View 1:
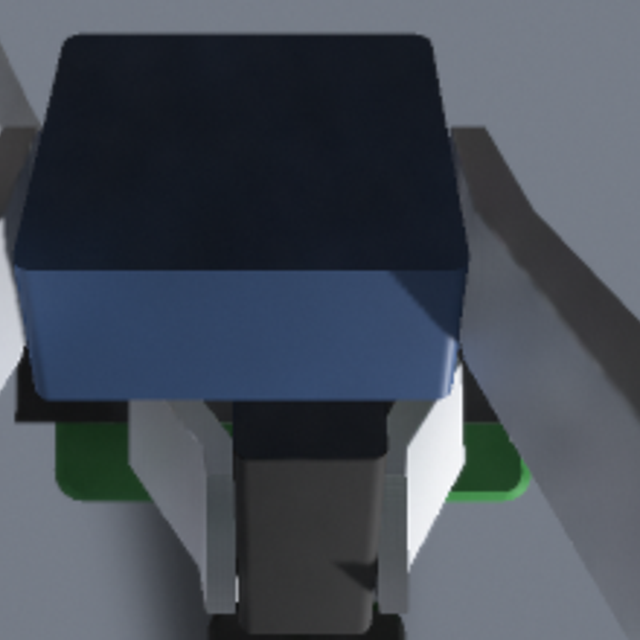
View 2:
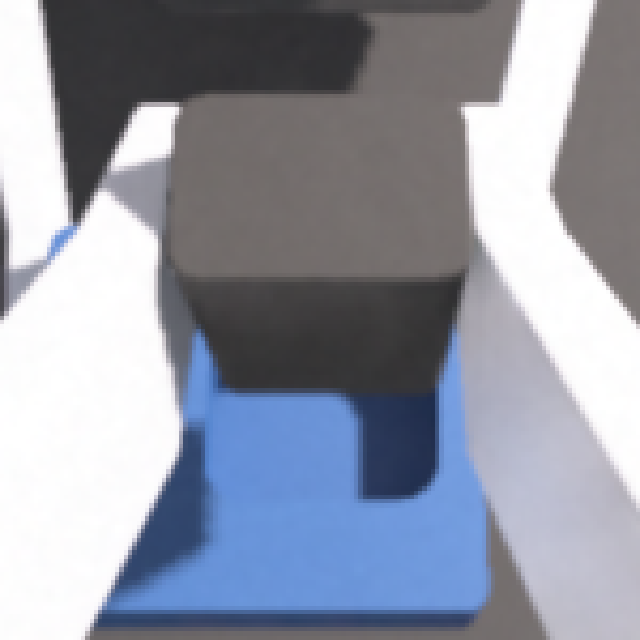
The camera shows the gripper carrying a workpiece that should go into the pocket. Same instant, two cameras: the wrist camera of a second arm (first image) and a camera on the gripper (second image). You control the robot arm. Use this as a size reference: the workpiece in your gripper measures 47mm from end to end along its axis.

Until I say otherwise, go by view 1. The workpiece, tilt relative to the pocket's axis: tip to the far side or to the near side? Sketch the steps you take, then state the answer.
Tip at [309, 415]
30 mm back along its center line: [306, 535]
If it were straight, that would be at [306, 542]
The difference has a component of 7.0 px to the far side
At about 6.64 px/mm, that's 7.0 / 6.64 = 1.1 mm
Its back end leans asin(1.1 / 30) = 2° that way, so its tip points to the near side
Answer: Near side
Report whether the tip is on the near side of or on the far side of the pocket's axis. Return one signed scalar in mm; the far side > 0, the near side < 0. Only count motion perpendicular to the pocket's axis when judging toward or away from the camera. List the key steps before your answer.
Tip at [309, 415], pocket at [301, 260]
Gap along the axis ≈ 25.9 mm
Pushed straight in, it lands at [313, 282]
Its miss has a component of 22.0 px to the near side
Scale that way ≈ 6.48 px/mm
Offset = 22.0 / 6.48 = 3.4 mm
Answer: -3.4
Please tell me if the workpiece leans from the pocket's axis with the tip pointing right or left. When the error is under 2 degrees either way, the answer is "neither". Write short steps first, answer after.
Tip at [309, 415]
30 mm back along its center line: [306, 535]
If it were straight, that would be at [306, 542]
The difference has a component of 0.1 px left
At about 6.86 px/mm, that's 0.1 / 6.86 = 0.0 mm
Its back end leans asin(0.0 / 30) = 0° that way
Answer: neither
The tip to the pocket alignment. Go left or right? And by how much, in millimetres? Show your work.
Tip at [309, 415], pocket at [301, 260]
Gap along the axis ≈ 25.9 mm
Pushed straight in, it lands at [313, 282]
Its miss has a component of 12.6 px right
Scale that way ≈ 8.28 px/mm
Offset = 12.6 / 8.28 = 1.5 mm
Answer: 1.5 mm left
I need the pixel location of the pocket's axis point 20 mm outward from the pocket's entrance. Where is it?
[299, 365]
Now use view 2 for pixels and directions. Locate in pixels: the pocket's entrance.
[322, 416]
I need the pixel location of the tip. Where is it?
[331, 322]
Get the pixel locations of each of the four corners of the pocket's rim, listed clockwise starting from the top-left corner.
[208, 335], [437, 335], [441, 500], [202, 500]
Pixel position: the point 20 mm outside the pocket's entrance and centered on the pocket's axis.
[317, 375]
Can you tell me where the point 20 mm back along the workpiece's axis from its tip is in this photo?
[327, 273]
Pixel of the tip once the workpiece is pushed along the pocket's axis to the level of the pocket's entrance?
[336, 380]
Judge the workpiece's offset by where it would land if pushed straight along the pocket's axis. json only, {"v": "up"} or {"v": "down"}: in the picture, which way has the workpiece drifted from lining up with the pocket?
{"v": "up"}
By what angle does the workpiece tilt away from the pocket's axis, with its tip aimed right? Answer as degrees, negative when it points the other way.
0
